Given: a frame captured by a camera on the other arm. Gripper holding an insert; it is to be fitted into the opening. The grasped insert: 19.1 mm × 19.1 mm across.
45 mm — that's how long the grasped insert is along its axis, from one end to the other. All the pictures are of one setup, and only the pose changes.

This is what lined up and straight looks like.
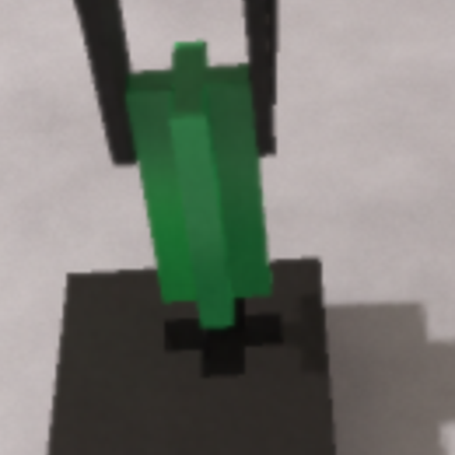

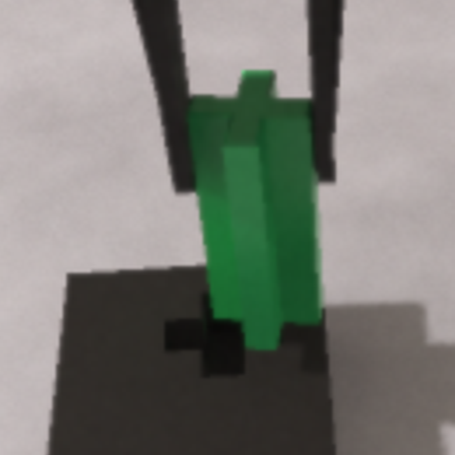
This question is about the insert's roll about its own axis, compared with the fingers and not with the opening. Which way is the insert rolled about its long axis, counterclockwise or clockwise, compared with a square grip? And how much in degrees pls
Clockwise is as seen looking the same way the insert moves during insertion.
clockwise, 9°
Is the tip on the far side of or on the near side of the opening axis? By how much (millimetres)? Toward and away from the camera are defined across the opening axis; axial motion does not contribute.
near side, 2.0 mm
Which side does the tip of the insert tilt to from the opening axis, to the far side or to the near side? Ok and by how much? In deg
0°

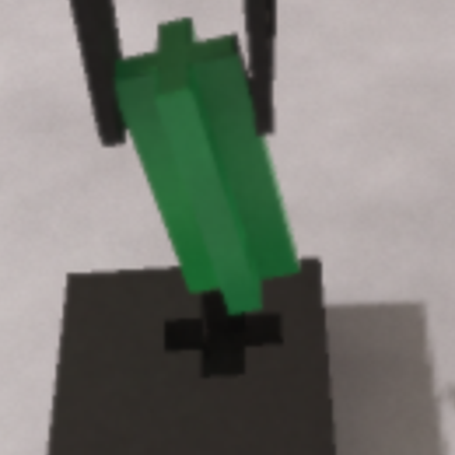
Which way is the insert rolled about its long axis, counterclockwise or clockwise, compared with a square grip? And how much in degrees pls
counterclockwise, 1°
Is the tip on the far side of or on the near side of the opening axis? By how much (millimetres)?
near side, 3.8 mm

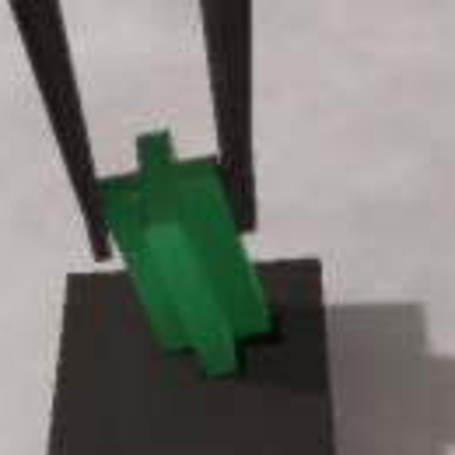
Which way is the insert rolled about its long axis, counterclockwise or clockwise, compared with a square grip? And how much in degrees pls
clockwise, 5°
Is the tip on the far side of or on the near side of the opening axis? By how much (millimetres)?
near side, 1.4 mm
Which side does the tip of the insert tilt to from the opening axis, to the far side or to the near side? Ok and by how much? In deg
far side, 12°

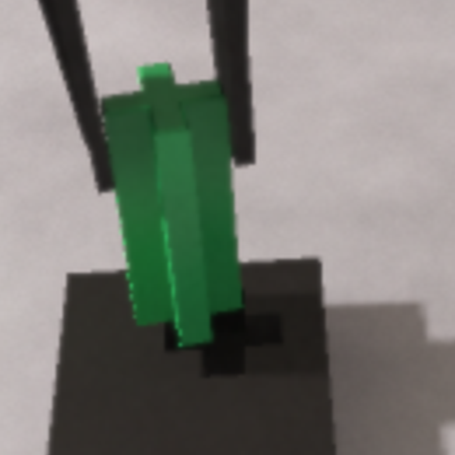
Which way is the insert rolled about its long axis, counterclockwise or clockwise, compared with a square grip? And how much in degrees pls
0°
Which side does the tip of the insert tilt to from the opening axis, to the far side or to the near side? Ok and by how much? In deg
near side, 2°

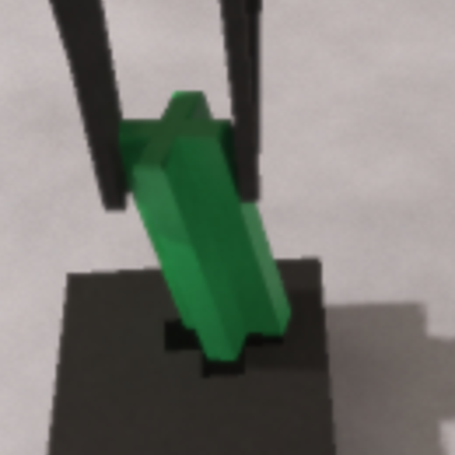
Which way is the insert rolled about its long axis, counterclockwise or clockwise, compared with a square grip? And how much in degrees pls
clockwise, 19°
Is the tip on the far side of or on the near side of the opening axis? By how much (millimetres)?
far side, 0.3 mm

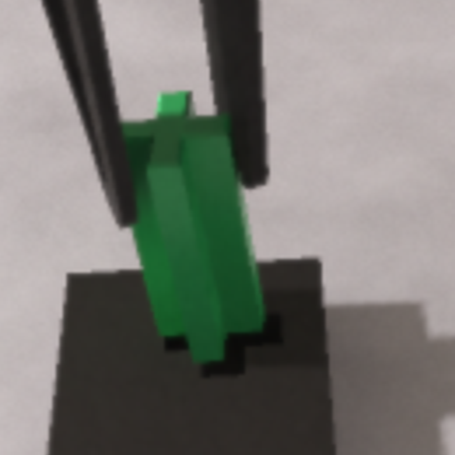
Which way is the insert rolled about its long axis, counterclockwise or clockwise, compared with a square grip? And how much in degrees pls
clockwise, 23°
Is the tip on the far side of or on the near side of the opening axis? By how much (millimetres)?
far side, 1.5 mm
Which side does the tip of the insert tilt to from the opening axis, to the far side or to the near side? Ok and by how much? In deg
0°

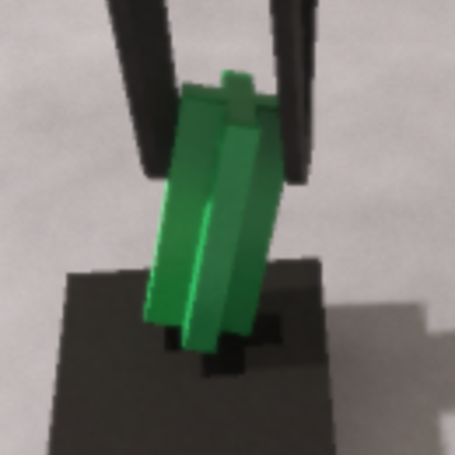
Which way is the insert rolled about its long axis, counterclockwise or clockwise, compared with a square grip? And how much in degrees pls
counterclockwise, 12°
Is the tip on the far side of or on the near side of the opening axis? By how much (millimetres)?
far side, 0.8 mm
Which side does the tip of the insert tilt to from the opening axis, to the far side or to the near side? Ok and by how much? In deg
near side, 8°
